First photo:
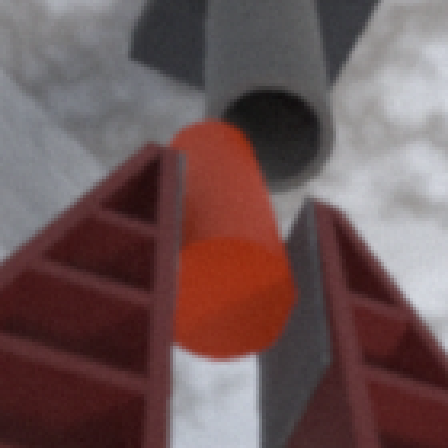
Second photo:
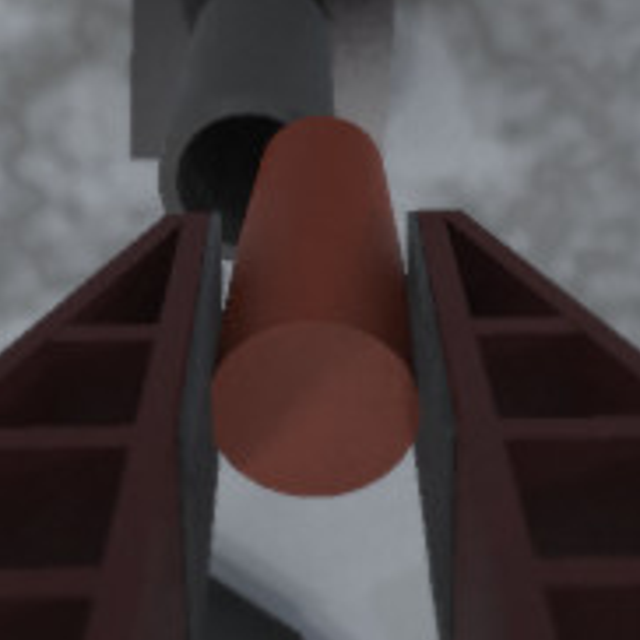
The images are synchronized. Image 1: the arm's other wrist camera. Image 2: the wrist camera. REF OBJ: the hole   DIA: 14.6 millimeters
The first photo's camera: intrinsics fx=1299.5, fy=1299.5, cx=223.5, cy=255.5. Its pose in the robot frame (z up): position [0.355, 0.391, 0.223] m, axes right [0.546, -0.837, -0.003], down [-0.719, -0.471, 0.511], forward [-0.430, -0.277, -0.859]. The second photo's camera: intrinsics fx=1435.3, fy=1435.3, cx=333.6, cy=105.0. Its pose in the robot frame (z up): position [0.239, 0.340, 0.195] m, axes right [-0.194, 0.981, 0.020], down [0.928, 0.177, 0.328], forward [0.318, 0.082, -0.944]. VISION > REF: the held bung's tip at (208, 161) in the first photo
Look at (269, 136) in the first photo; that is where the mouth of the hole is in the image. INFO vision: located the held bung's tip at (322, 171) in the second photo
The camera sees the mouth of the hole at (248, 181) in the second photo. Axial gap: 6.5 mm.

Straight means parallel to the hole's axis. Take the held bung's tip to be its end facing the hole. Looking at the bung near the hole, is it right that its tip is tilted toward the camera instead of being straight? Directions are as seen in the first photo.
No

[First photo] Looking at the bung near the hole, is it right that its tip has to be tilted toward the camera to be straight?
Yes

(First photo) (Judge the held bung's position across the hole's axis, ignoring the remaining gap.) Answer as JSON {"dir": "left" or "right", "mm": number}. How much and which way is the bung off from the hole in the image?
{"dir": "left", "mm": 8.2}

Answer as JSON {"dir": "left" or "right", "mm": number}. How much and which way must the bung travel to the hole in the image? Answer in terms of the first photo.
{"dir": "right", "mm": 8.2}

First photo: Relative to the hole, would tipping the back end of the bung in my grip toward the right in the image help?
No

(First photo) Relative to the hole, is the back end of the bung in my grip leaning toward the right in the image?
Yes
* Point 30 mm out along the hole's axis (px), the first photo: (275, 247)
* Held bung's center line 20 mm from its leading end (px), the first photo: (216, 226)
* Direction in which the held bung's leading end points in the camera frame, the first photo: [-0.06, -0.45, 0.89]
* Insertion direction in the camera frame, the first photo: [0.00, -0.51, 0.86]
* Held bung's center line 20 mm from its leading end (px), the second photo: (318, 280)
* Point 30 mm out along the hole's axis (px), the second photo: (234, 322)
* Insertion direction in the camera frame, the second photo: [-0.02, -0.33, 0.94]
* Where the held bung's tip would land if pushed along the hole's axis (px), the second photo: (321, 147)
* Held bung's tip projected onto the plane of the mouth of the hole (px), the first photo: (209, 140)
